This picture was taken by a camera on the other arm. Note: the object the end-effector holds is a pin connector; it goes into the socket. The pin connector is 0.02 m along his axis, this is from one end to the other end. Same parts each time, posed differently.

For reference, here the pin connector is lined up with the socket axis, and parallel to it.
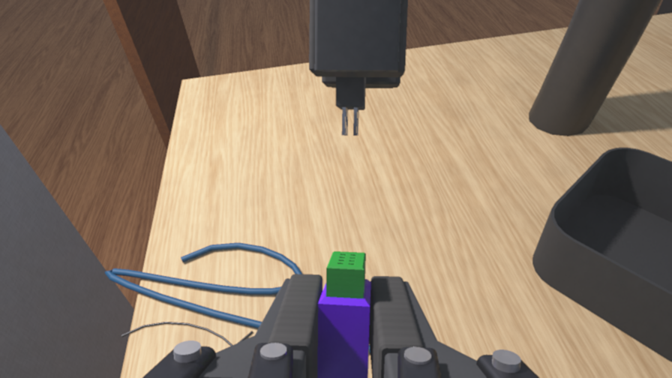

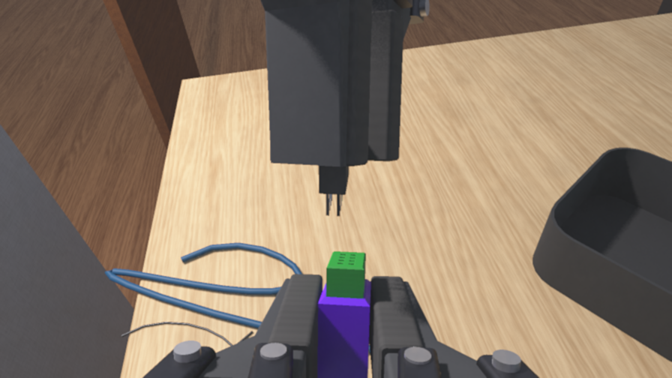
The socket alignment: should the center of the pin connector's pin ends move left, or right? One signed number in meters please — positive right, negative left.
0.003

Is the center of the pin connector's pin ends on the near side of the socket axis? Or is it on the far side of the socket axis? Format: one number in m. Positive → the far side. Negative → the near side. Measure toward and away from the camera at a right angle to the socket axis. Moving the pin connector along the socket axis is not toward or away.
0.003

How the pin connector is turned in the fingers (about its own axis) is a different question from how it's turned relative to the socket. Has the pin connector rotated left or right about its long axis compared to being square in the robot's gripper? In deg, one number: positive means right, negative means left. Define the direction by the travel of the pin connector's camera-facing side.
21

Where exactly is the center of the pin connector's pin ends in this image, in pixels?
(334, 207)

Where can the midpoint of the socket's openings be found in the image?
(347, 258)

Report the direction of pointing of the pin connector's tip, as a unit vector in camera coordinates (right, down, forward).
[0.00, 0.90, 0.43]

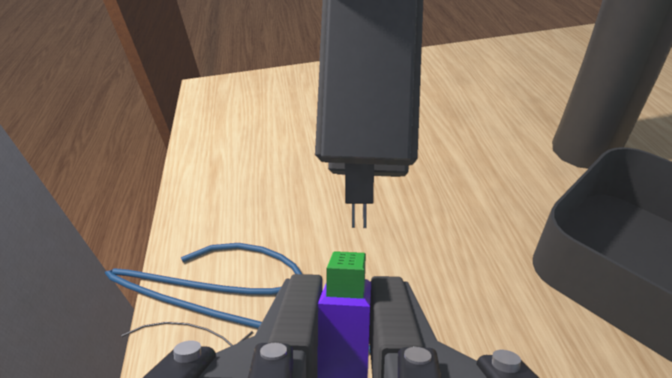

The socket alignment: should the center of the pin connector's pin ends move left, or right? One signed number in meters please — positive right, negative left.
-0.002

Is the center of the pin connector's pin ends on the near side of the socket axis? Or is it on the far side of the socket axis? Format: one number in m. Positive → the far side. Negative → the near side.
-0.003

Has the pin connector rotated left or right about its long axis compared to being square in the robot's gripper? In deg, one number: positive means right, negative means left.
3

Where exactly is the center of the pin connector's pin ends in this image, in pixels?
(358, 220)

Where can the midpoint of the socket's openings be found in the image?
(347, 258)

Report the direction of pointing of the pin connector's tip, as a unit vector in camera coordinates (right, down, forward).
[0.01, 0.94, 0.34]

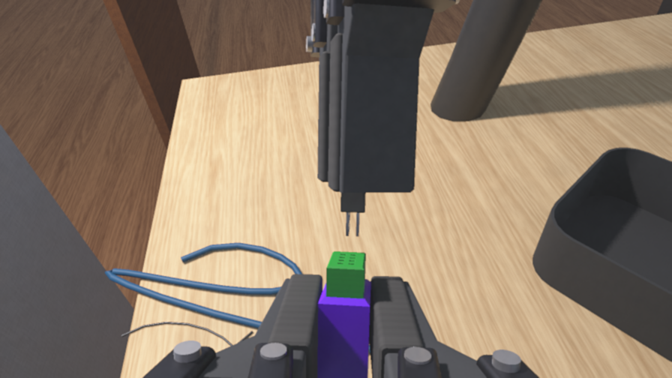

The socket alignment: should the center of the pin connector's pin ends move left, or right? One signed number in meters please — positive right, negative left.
-0.001

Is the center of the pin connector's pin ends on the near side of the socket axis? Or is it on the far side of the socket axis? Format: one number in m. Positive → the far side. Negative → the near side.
0.009

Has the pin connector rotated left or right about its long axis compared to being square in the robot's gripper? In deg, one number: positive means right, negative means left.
-13

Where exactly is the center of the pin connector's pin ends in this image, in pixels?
(352, 232)

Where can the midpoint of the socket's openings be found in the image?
(347, 258)

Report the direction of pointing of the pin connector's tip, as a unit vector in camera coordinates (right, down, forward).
[-0.02, 0.99, 0.12]

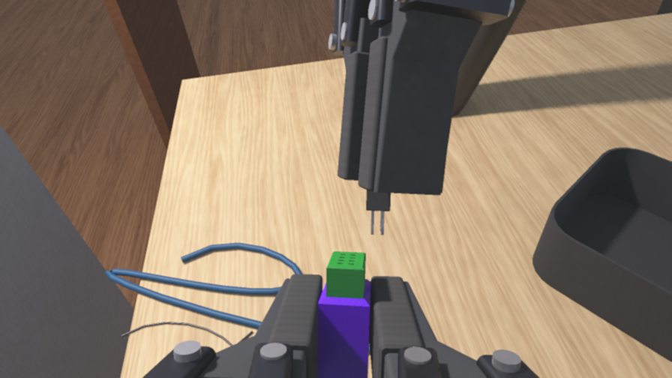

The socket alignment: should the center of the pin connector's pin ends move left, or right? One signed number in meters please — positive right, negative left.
-0.007

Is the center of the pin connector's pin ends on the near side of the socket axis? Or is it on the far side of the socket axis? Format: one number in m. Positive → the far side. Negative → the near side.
0.011

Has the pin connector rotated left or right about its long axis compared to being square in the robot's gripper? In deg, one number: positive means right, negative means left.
-19

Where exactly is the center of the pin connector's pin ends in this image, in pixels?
(377, 231)

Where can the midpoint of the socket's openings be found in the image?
(347, 258)

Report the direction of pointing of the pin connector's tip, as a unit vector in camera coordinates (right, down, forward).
[-0.02, 1.00, 0.07]
